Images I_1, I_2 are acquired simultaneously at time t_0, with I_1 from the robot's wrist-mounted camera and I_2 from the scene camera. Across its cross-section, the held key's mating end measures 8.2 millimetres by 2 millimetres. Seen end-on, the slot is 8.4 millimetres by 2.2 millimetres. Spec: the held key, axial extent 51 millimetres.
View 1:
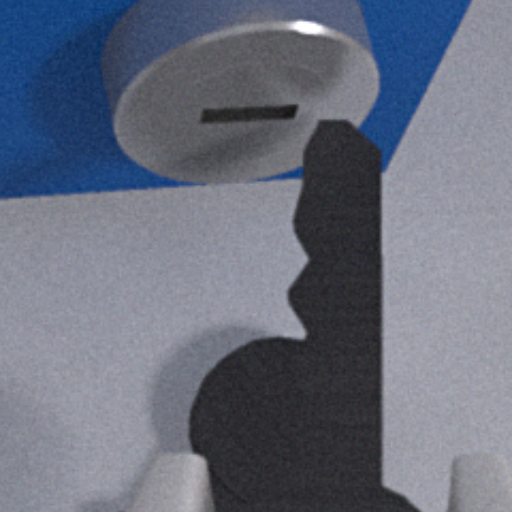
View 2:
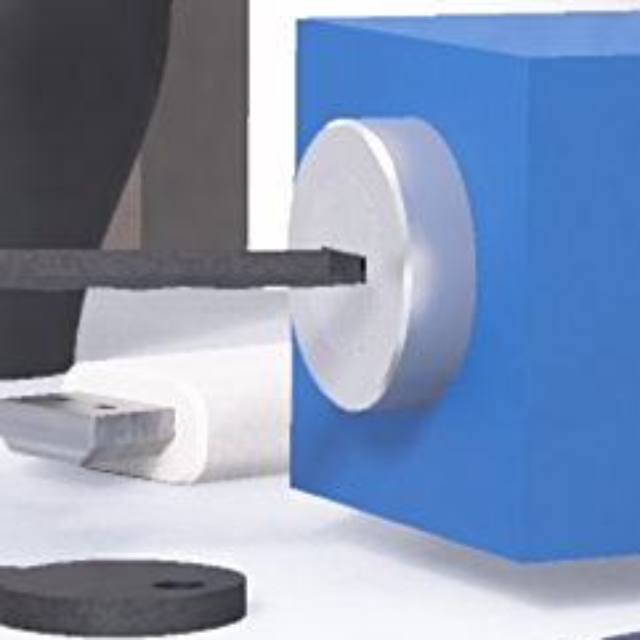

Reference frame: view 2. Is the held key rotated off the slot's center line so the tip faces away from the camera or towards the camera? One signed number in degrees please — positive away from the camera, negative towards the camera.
-14

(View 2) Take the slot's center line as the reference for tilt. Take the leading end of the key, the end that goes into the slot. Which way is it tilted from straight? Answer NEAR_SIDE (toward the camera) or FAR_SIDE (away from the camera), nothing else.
NEAR_SIDE

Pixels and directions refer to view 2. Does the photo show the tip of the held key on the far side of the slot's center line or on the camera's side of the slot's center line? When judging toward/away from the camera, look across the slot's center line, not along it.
camera's side

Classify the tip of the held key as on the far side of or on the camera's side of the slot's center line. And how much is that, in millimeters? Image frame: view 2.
7.0 mm to the camera's side

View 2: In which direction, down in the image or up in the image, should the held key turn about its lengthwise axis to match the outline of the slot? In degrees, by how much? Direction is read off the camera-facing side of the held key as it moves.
15° down

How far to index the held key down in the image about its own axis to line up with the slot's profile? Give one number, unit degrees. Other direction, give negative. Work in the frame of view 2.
+15

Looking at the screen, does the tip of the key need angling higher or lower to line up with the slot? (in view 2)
Higher

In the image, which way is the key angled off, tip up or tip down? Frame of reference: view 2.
Tip down
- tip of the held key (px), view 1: (333, 126)
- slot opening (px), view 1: (249, 113)
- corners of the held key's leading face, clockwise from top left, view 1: (319, 119), (348, 119), (348, 133), (319, 133)
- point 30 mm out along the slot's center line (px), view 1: (328, 443)
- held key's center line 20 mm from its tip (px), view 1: (332, 338)
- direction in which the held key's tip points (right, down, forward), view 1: [0.00, -0.96, 0.27]
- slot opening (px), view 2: (343, 265)
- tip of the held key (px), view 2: (358, 269)
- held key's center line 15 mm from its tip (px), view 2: (162, 270)
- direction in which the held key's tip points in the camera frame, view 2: [0.94, 0.01, 0.35]
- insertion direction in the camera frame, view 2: [0.83, -0.02, 0.56]
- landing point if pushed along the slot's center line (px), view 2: (381, 268)
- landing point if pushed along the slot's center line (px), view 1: (328, 106)
